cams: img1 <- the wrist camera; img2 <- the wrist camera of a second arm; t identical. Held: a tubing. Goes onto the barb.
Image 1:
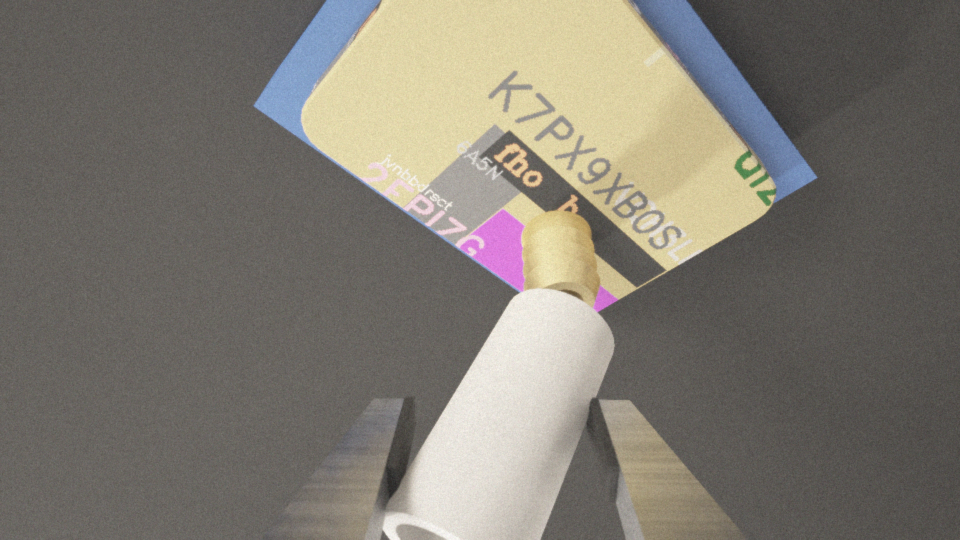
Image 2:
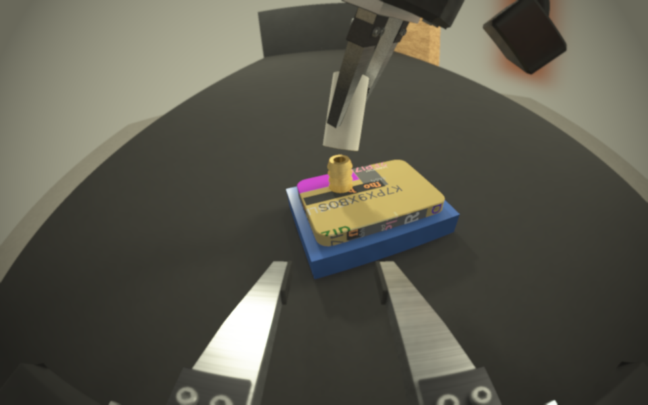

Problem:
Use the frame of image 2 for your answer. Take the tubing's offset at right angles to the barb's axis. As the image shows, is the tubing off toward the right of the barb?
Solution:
Yes
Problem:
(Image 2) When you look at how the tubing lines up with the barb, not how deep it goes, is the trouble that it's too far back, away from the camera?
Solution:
Yes
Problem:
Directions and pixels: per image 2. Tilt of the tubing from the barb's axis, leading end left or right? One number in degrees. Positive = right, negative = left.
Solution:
-11.4
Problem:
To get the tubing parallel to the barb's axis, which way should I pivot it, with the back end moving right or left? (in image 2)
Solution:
Left
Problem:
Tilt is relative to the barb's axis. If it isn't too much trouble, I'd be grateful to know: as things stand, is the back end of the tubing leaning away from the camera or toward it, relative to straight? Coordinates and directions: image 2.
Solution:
Away
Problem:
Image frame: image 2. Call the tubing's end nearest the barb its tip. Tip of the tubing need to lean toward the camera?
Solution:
No
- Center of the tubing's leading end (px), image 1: (558, 330)
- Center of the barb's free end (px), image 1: (563, 303)
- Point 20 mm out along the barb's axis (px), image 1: (573, 385)
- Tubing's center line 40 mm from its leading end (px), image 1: (466, 516)
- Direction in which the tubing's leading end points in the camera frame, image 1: [0.44, -0.63, 0.64]
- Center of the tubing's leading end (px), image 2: (340, 147)
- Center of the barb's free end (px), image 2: (339, 159)
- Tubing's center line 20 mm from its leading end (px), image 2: (345, 116)
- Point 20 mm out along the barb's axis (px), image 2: (337, 130)
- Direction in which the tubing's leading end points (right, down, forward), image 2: [-0.14, 0.95, 0.27]
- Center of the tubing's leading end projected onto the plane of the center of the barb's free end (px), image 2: (340, 158)
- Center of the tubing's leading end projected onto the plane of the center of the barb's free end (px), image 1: (556, 302)
